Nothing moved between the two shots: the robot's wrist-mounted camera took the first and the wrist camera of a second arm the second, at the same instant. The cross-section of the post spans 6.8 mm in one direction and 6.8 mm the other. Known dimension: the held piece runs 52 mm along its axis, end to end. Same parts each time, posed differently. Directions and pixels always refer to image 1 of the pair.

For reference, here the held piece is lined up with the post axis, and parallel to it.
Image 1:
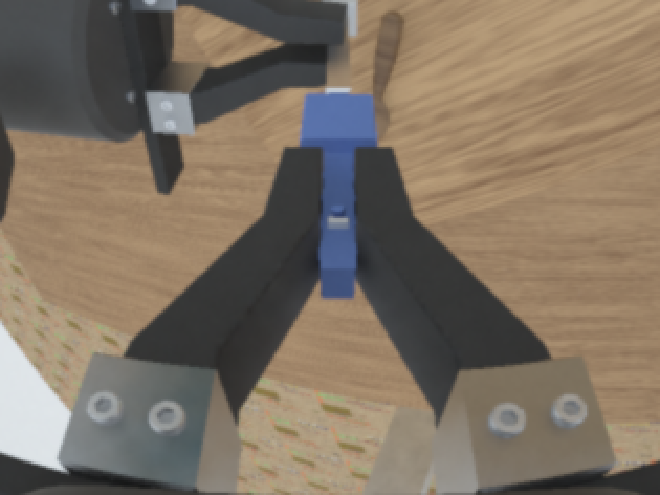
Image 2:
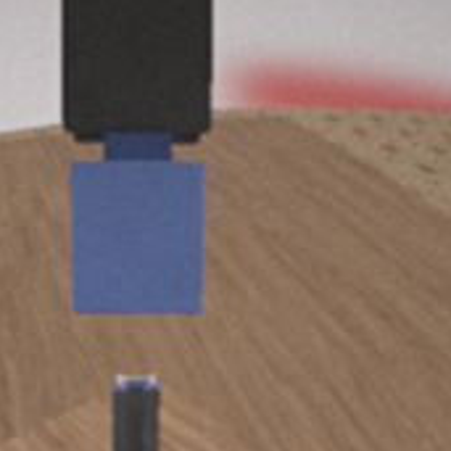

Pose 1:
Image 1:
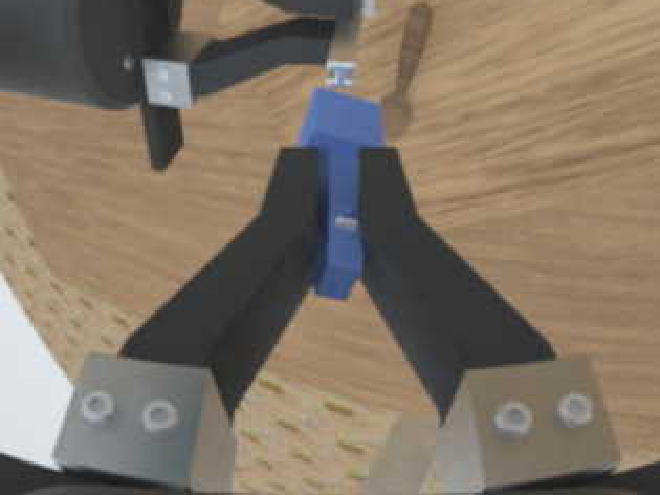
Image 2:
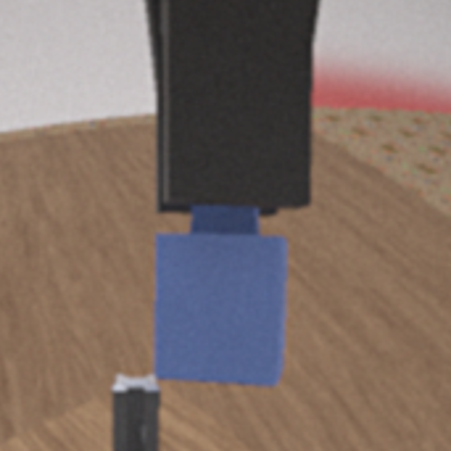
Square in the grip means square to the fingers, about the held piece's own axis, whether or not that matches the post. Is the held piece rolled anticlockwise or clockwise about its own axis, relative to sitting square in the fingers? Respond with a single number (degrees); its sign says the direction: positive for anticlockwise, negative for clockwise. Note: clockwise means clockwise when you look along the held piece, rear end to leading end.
-17
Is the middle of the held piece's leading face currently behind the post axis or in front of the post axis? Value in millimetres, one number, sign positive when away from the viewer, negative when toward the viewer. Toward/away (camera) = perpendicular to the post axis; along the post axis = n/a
12.3
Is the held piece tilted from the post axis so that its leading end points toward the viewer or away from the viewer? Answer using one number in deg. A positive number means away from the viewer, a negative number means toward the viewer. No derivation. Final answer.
1
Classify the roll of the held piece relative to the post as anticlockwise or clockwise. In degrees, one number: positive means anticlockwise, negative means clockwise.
-16
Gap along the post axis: 1.0 mm

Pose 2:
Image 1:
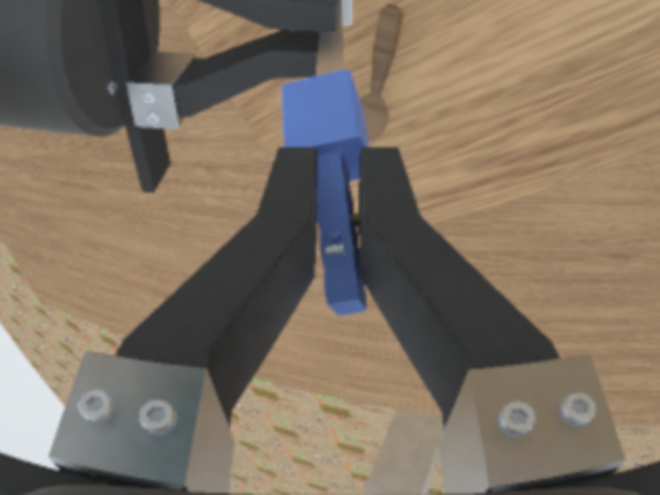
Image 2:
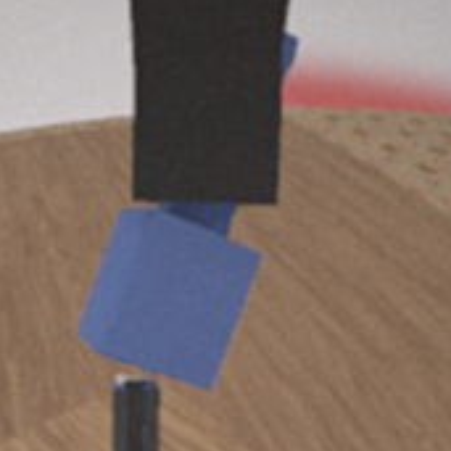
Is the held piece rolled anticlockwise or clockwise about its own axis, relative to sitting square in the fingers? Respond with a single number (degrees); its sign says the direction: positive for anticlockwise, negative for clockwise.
14
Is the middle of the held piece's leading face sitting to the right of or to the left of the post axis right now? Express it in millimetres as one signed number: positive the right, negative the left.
-1.4
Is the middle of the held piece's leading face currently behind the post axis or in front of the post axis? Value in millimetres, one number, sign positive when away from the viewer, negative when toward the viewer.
0.6
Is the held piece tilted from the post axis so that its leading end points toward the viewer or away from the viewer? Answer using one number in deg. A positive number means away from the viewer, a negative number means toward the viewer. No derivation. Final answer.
-19
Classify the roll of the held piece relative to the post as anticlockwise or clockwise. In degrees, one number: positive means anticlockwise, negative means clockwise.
15
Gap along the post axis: 3.1 mm
